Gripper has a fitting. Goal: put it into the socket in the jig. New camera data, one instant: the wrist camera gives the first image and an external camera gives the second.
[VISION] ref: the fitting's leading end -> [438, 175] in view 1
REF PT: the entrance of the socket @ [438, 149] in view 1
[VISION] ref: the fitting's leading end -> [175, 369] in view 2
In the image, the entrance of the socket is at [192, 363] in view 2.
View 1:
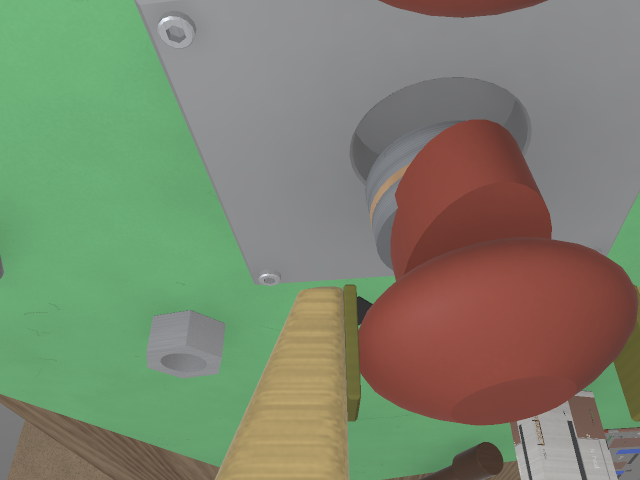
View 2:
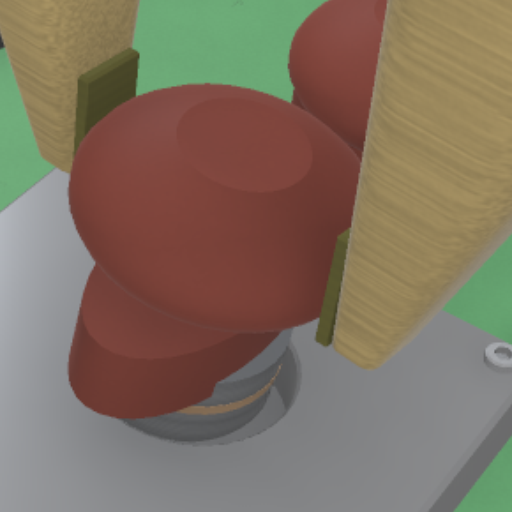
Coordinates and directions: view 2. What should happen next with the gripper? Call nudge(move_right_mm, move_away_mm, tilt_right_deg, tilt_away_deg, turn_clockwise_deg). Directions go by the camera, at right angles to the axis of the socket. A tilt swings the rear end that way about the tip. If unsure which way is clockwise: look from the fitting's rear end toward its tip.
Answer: nudge(2.6, 4.3, -6, 2, 0)
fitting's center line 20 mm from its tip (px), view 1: [464, 255]
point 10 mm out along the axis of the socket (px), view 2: [198, 319]
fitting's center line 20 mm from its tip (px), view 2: [201, 283]
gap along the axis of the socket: 2.4 mm
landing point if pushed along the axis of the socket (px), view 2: [173, 380]
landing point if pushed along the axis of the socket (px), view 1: [436, 166]
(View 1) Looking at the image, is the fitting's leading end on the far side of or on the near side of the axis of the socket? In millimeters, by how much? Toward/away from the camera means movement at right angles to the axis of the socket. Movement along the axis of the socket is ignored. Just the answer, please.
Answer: 4.9 mm to the far side
